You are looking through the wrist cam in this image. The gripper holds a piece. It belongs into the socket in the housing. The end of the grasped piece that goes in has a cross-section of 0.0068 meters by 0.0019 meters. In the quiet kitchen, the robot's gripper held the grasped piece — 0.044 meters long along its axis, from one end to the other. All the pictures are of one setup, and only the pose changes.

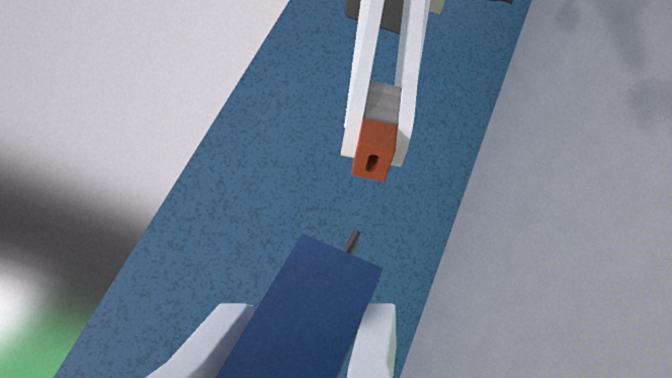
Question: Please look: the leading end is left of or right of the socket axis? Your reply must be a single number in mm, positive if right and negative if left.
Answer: -1.3

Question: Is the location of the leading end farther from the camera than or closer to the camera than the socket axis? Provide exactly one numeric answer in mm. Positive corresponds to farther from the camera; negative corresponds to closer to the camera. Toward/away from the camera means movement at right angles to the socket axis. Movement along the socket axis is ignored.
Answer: -0.1

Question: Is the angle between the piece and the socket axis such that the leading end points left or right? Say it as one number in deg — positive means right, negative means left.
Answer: 17.0
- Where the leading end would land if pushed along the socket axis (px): [367, 162]

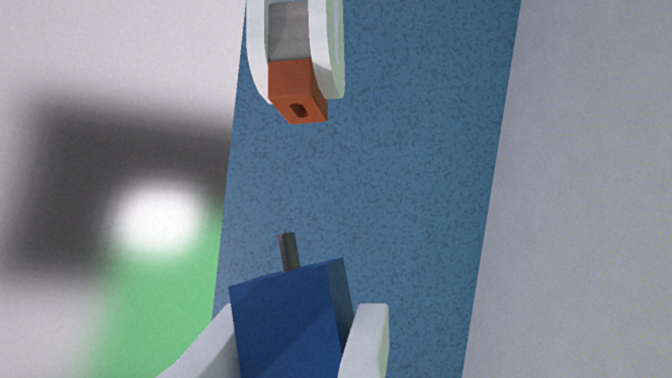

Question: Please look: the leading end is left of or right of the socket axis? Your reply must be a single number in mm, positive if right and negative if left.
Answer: -2.9

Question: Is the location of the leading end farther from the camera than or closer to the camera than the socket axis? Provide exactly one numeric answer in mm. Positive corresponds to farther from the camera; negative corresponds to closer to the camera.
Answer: 1.1

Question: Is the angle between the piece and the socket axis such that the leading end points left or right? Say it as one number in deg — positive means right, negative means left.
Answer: -8.9
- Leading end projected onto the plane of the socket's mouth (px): [286, 112]

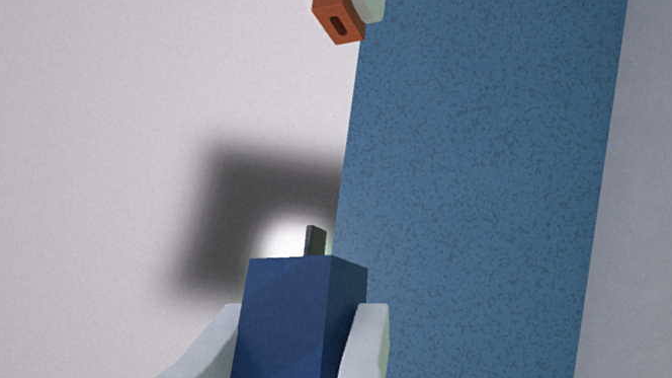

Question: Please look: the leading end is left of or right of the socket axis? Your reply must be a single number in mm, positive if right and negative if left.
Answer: 0.1

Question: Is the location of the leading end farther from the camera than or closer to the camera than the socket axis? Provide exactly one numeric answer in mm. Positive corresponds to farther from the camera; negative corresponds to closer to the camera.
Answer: -0.2

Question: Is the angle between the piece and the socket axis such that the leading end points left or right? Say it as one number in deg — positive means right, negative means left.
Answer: 0.2
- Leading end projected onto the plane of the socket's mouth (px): [339, 26]

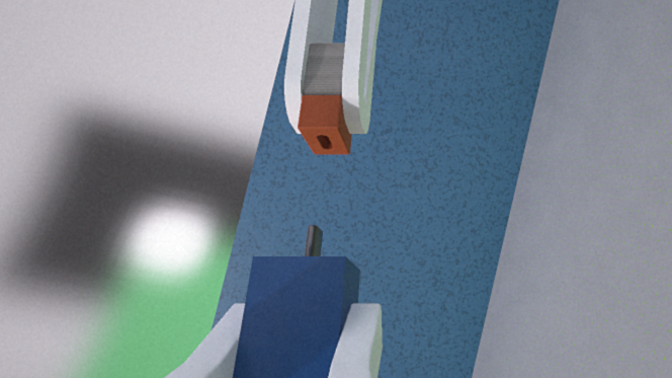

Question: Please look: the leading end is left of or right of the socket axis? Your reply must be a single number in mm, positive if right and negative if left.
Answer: 0.0

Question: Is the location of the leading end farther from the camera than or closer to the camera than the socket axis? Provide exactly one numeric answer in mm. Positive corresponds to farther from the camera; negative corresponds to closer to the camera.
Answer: 0.0

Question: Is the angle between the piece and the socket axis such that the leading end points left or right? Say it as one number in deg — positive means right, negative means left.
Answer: 0.0
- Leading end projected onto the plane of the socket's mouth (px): [325, 142]

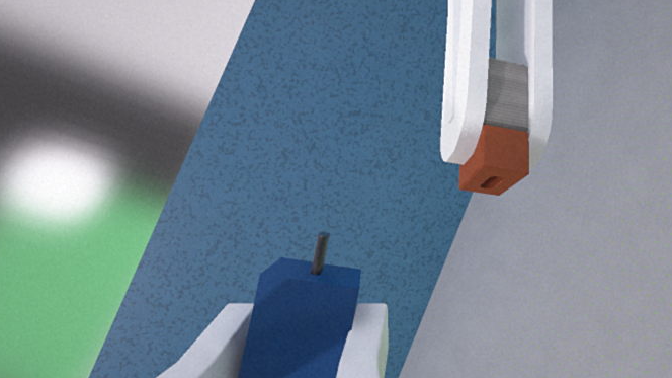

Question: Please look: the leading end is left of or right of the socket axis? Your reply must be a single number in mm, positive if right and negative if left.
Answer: -31.5

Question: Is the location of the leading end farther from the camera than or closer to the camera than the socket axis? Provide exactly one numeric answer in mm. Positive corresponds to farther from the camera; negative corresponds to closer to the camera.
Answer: 8.7

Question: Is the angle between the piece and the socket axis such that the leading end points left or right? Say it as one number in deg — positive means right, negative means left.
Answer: 4.0
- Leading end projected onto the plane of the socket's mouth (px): [333, 180]

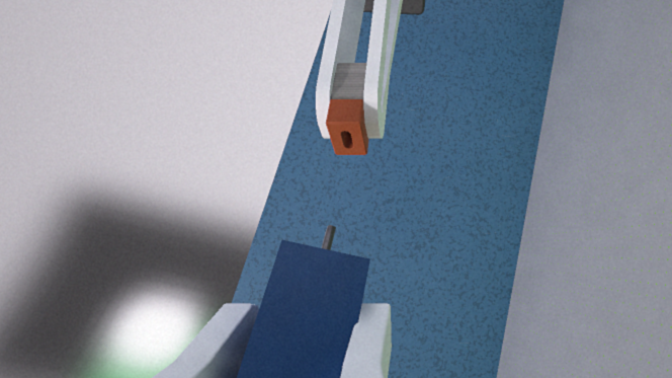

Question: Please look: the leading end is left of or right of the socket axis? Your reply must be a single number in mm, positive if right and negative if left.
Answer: -0.8

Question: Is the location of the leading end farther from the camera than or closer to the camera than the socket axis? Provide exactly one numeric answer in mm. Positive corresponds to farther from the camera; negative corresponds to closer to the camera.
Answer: -3.7

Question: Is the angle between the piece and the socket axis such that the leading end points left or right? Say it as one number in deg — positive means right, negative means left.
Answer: 5.3
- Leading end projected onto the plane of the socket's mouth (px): [345, 131]
